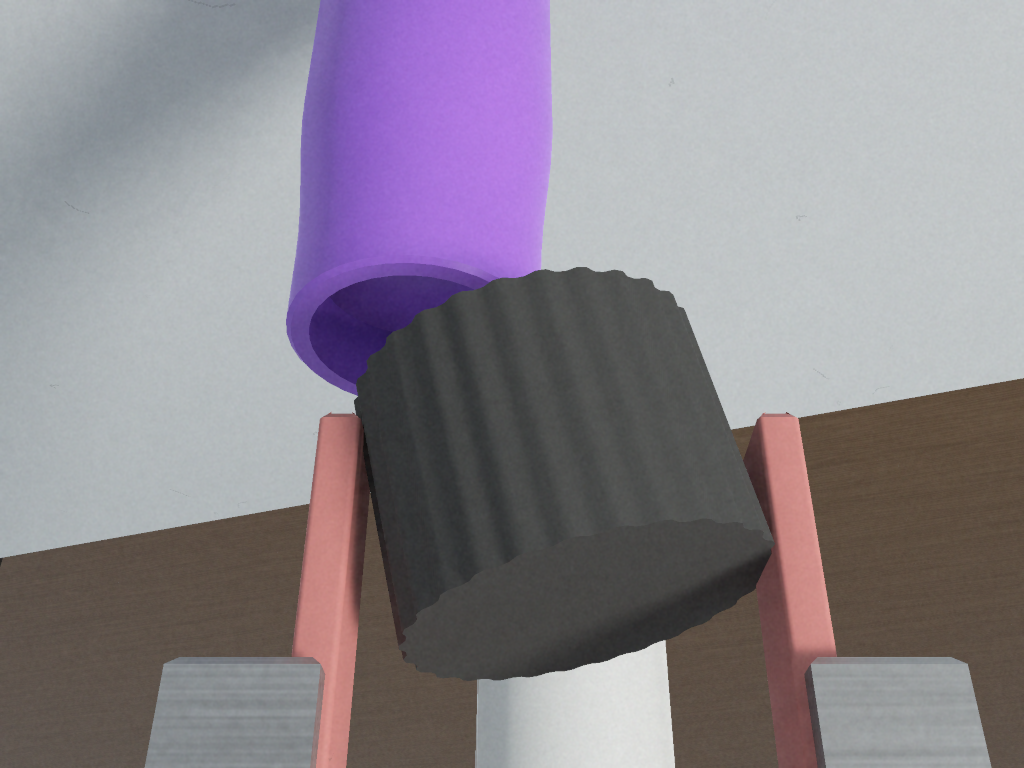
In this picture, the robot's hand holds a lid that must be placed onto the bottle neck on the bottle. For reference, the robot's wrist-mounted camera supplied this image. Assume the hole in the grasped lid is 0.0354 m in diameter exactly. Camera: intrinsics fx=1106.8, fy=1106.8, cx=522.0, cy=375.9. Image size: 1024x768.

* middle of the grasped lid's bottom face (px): [524, 376]
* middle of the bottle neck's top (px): [414, 341]
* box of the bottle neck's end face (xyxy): [290, 263, 536, 406]
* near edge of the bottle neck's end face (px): [412, 263]
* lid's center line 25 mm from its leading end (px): [579, 570]
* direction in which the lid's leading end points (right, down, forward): [-0.23, -0.83, 0.51]
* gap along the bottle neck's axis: 12 mm
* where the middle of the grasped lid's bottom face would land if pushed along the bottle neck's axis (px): [524, 293]
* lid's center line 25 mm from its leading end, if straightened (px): [525, 572]
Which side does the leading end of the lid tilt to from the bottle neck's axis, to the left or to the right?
left
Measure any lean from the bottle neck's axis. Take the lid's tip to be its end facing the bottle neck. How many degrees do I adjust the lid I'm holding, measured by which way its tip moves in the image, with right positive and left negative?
13°
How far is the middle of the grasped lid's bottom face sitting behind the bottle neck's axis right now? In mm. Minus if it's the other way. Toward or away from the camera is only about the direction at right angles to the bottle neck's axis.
-11
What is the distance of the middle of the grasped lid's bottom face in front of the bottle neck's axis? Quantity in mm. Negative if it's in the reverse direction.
11
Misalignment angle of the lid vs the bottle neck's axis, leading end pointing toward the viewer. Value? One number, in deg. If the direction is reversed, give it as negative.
1
